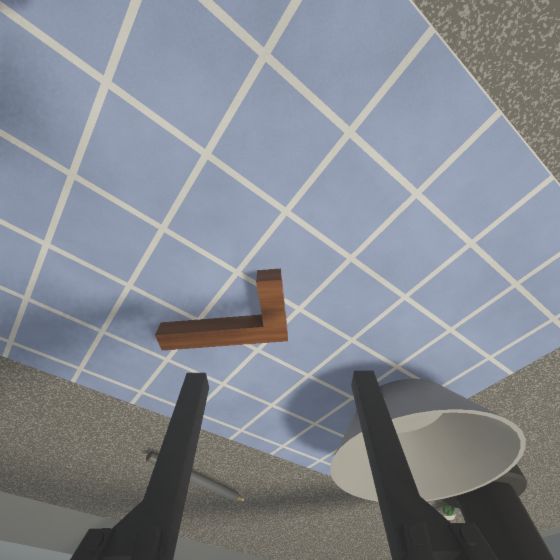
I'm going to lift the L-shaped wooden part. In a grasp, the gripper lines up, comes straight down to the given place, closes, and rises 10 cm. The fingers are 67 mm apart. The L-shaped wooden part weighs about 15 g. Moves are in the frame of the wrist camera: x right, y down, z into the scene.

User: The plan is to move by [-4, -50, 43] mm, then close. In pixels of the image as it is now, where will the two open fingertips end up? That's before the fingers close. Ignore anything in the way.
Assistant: [217, 274] and [328, 273]

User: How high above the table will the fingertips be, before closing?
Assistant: 8 mm

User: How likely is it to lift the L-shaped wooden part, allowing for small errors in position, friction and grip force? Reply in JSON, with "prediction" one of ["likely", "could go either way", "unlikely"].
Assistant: {"prediction": "could go either way"}

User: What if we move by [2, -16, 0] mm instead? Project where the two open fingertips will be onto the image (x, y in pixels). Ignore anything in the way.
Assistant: [212, 346] and [356, 344]

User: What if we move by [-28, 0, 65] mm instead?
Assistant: [188, 349] and [288, 347]

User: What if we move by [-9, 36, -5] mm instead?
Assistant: [185, 464] and [334, 462]
